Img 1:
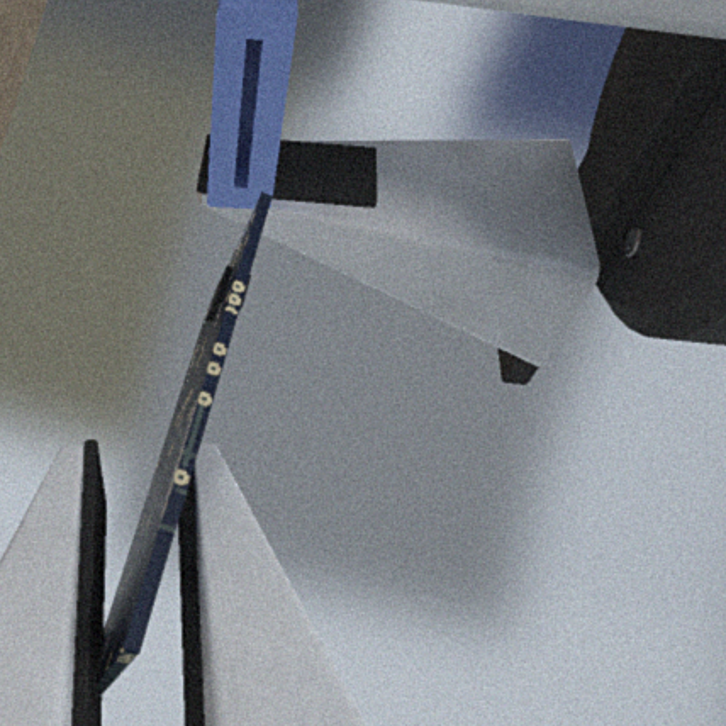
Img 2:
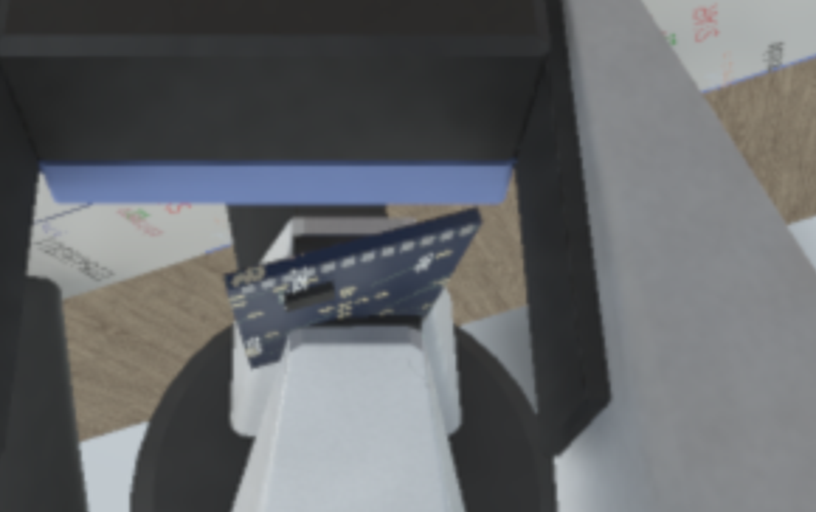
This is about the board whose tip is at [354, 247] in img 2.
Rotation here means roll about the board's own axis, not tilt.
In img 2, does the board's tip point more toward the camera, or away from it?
Toward
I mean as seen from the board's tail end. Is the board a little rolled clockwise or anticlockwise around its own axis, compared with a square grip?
Clockwise
